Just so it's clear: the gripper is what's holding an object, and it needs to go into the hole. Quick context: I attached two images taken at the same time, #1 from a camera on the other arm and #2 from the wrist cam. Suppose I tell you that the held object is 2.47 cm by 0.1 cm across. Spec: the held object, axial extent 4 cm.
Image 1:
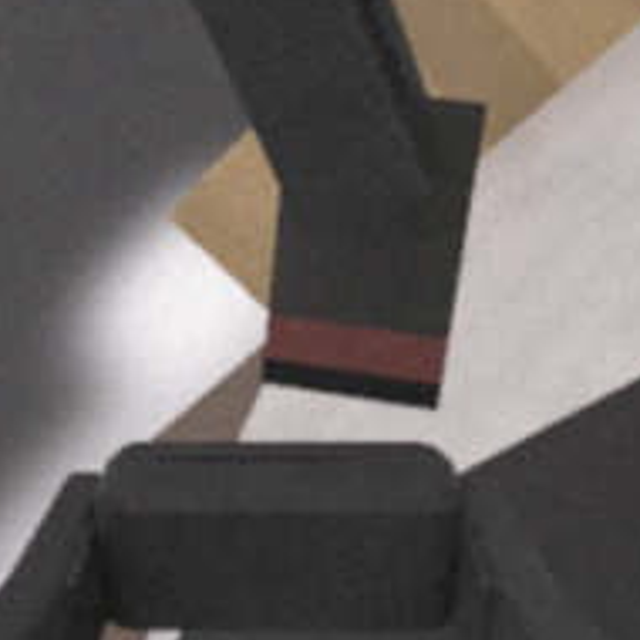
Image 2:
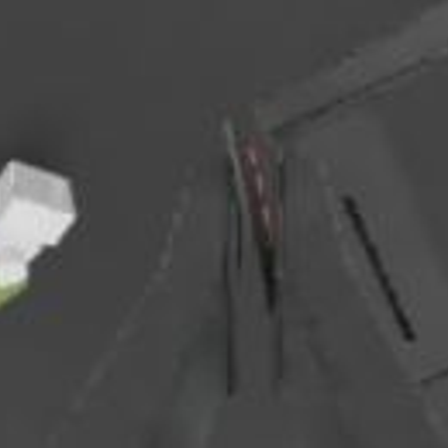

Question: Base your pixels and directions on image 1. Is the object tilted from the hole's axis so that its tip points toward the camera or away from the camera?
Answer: toward

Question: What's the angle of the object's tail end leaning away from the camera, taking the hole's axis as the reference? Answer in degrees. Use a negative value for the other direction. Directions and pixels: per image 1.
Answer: 3

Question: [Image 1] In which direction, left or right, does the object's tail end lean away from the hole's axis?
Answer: right

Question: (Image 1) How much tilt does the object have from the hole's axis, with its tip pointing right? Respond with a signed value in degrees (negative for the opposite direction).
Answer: -5

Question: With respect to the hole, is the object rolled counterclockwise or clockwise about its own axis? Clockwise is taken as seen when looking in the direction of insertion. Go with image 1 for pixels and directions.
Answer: clockwise

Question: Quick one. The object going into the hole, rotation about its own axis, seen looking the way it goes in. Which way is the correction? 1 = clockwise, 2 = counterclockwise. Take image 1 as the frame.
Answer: 2

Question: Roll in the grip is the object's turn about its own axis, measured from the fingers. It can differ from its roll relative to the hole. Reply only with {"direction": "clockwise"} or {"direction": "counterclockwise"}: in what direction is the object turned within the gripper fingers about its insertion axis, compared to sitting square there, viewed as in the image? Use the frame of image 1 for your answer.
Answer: {"direction": "counterclockwise"}

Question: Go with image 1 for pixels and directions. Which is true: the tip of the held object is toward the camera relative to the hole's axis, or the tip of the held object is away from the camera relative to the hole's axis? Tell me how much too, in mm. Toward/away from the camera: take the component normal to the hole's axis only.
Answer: away, 14 mm
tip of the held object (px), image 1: (348, 396)
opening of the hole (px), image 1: (253, 457)
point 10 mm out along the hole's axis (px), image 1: (252, 385)
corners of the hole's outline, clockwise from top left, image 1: (155, 454), (351, 455), (351, 460), (153, 459)
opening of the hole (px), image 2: (378, 268)
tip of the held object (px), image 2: (269, 229)
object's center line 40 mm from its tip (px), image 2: (247, 216)
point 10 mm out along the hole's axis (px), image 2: (385, 272)
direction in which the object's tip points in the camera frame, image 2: [0.08, 0.15, 0.99]
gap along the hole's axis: 3 mm
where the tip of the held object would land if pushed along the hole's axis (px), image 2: (269, 228)
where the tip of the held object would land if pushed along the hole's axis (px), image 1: (348, 414)

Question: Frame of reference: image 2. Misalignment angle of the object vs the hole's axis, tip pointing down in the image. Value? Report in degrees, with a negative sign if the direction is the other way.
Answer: 4

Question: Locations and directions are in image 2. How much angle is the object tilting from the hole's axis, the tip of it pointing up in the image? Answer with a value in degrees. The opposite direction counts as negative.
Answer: -4
